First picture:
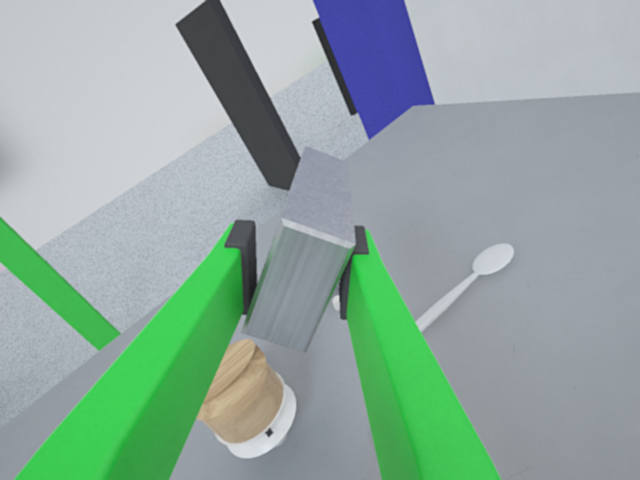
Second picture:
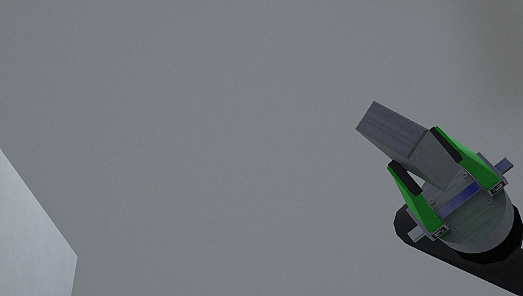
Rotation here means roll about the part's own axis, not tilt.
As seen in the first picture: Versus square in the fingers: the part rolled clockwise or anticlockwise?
clockwise
